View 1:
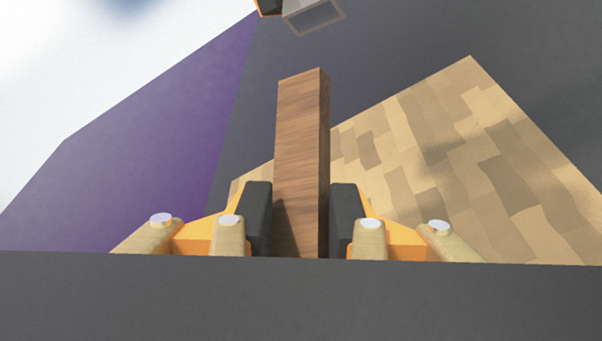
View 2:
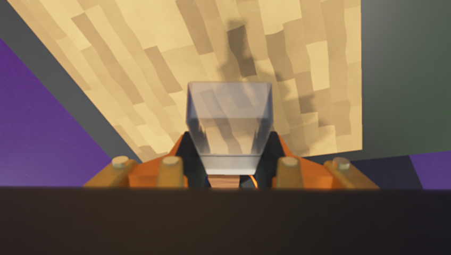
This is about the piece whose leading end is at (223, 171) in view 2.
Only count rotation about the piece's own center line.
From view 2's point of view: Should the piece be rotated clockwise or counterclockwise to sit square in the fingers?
Counterclockwise
